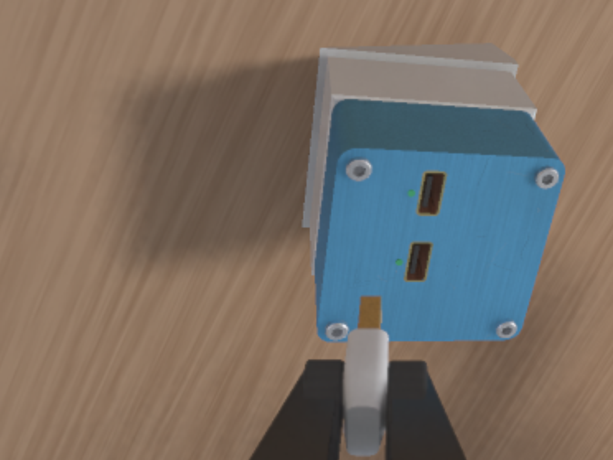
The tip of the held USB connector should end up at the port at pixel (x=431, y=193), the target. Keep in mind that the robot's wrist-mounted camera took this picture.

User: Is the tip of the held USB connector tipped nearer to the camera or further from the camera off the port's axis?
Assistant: further
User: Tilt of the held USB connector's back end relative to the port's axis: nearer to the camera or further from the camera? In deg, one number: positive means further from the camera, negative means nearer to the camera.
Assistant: -5
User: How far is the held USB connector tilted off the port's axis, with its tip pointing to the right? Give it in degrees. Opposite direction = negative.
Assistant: 8
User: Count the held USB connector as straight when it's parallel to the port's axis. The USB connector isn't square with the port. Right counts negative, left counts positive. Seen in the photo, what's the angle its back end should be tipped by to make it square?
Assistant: -8°
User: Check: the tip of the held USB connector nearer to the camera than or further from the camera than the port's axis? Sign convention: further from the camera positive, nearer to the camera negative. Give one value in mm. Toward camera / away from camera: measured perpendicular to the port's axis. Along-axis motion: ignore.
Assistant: 2.4
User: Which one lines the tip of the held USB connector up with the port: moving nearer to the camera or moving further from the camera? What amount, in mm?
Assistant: nearer, 2.4 mm
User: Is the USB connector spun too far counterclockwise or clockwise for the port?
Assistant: Counterclockwise
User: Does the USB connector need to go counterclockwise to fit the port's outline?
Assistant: No
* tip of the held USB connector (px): (370, 317)
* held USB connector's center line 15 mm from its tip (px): (367, 370)
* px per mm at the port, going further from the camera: 3.1
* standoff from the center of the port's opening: 35.8 mm
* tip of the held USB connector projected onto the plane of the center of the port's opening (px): (357, 218)
